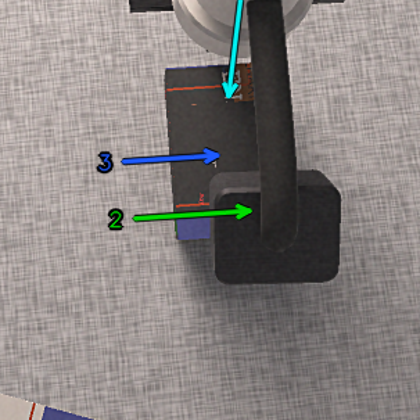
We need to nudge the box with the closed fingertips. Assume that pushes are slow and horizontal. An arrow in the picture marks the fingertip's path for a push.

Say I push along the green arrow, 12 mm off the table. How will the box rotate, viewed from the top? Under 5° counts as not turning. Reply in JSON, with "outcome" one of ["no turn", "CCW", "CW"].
{"outcome": "CCW"}
